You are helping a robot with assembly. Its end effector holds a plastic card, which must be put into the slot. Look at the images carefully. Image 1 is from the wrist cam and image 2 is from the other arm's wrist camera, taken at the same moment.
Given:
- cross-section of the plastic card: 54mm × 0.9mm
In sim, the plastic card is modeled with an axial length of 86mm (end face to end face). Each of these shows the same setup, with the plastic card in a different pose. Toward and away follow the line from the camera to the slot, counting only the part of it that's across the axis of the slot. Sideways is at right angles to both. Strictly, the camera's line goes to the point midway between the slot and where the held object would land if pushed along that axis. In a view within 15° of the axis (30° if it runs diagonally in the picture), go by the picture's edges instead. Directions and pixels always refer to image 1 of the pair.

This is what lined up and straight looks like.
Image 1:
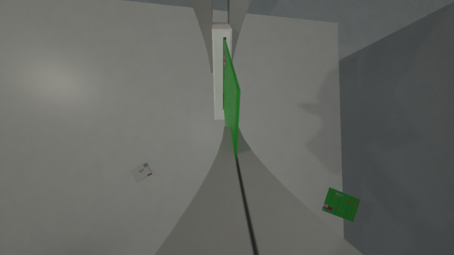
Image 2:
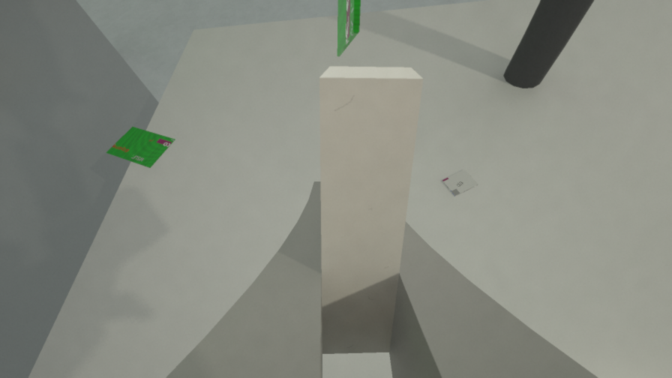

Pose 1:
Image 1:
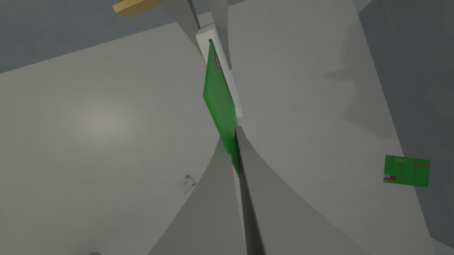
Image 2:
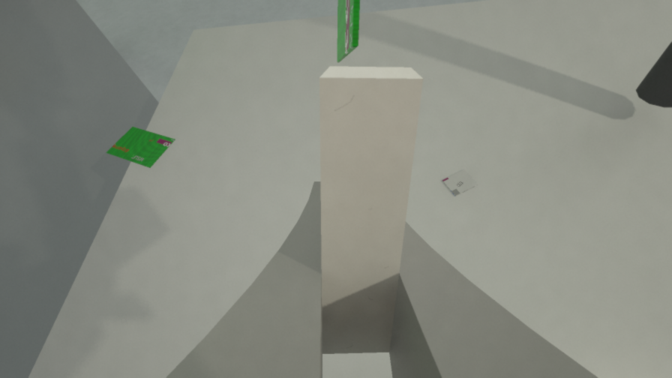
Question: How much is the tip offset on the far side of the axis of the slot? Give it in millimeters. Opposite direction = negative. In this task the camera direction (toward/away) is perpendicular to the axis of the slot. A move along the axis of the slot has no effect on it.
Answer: +1
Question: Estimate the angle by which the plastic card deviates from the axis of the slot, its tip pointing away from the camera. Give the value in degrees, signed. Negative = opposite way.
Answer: 0
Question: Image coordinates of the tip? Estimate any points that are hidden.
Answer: (223, 79)
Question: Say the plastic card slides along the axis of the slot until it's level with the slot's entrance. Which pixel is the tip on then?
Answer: (223, 78)

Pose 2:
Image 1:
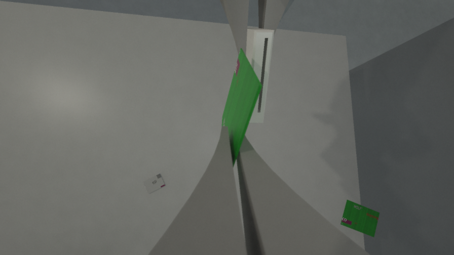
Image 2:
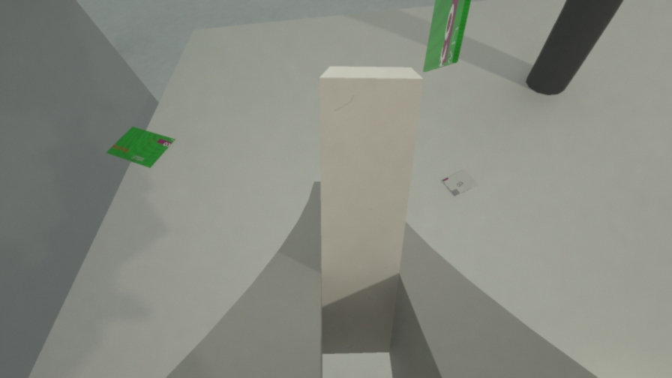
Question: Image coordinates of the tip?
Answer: (231, 85)
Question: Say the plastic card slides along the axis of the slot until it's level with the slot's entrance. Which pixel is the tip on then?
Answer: (231, 85)

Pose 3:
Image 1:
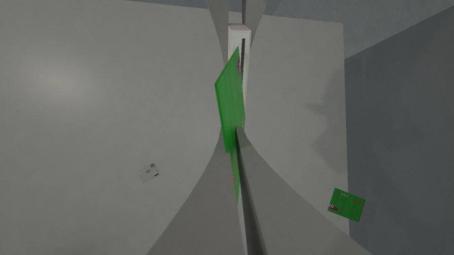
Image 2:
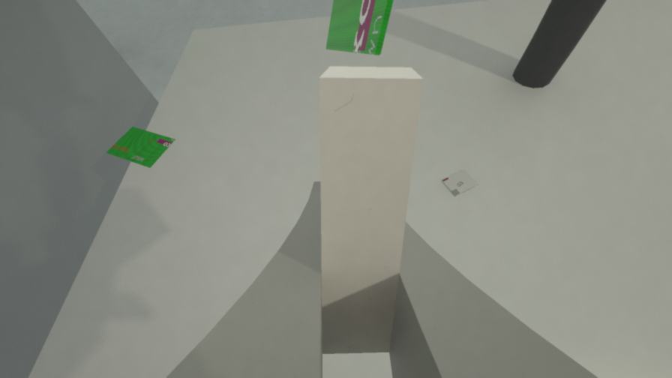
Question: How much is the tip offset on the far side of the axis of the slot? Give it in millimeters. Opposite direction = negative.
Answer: +3
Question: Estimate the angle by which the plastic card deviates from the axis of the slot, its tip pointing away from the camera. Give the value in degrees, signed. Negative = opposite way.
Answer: +7
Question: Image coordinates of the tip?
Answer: (241, 85)
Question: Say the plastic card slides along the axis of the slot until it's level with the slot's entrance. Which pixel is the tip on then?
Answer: (241, 83)

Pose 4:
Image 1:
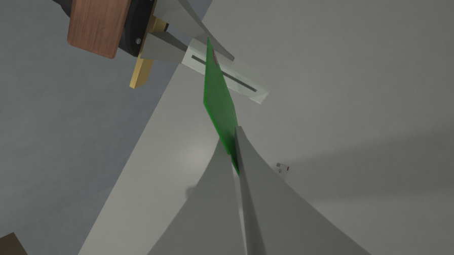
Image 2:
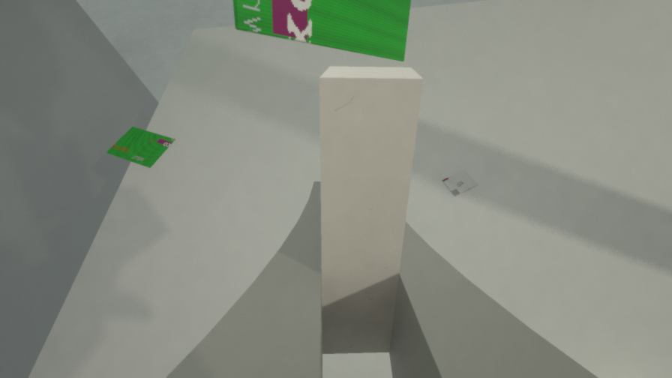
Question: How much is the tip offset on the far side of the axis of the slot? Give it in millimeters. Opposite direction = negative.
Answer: -2
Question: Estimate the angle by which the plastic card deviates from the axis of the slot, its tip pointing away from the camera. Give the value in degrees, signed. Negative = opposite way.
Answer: -2
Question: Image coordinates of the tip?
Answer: (222, 75)
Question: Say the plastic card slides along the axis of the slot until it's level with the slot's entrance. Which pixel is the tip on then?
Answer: (222, 73)
